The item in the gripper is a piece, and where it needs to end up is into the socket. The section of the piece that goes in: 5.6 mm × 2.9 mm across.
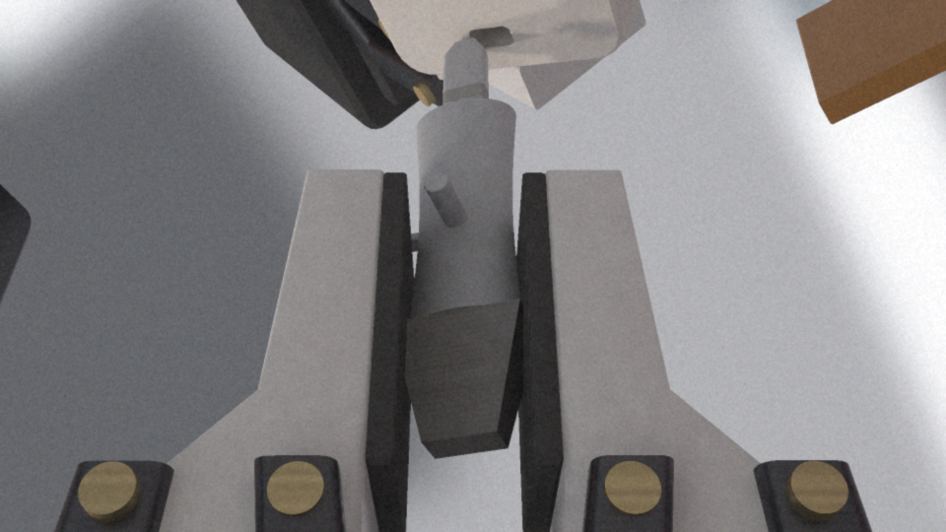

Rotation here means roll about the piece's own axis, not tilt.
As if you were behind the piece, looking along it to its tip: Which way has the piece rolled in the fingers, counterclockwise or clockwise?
Counterclockwise

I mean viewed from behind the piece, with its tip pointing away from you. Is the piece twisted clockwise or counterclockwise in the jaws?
Counterclockwise

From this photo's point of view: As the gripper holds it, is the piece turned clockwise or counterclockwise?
Counterclockwise

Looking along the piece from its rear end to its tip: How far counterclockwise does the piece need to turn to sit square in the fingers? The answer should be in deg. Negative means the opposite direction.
-18
